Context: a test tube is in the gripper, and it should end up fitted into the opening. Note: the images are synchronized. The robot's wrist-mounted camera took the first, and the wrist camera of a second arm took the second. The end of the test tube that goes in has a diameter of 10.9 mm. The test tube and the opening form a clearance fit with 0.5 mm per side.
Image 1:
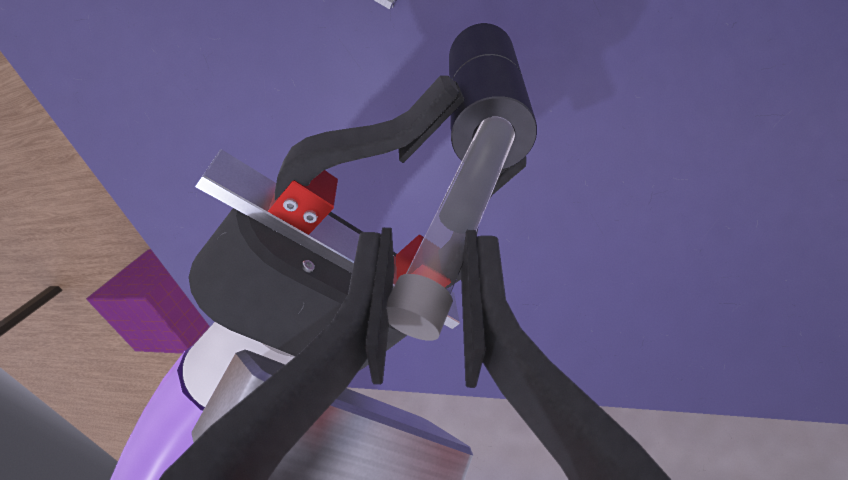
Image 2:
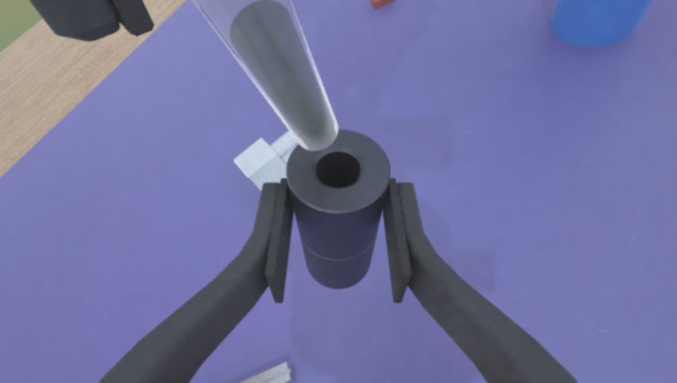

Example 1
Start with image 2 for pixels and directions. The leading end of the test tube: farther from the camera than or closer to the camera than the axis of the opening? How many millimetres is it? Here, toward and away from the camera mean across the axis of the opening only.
Farther, 5.2 mm
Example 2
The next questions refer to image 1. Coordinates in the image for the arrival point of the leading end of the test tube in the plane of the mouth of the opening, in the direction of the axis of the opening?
(495, 116)
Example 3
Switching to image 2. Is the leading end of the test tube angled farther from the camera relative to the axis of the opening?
Yes
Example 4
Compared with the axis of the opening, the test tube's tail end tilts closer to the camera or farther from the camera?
Closer
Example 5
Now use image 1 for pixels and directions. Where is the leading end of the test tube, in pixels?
(497, 130)
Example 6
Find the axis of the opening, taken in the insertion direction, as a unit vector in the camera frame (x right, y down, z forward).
[0.03, -0.72, 0.69]
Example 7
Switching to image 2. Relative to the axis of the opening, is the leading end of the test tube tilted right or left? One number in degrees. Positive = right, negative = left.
10
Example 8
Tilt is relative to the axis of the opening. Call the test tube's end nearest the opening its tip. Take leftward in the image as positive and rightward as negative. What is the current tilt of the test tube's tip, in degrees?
-10°
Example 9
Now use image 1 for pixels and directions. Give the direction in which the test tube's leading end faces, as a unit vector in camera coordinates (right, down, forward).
[0.37, -0.76, 0.54]
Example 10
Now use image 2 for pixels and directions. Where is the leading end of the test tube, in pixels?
(317, 131)
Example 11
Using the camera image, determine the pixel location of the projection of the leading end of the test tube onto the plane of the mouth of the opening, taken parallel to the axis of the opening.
(318, 152)
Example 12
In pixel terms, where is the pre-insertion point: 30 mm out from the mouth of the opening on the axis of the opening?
(338, 67)
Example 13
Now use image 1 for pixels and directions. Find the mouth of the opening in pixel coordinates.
(493, 137)
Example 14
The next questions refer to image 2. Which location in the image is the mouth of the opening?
(338, 166)
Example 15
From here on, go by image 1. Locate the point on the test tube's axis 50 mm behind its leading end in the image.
(437, 263)
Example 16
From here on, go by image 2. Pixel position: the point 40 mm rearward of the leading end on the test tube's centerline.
(250, 9)
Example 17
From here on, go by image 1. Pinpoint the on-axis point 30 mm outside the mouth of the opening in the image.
(503, 197)
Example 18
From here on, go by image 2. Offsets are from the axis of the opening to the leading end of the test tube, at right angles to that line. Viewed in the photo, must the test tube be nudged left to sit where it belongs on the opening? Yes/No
No
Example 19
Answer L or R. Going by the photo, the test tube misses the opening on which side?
L
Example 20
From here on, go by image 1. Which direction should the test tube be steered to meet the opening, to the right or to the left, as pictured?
It should be steered to the left.
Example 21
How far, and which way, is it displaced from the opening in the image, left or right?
1.5 mm right
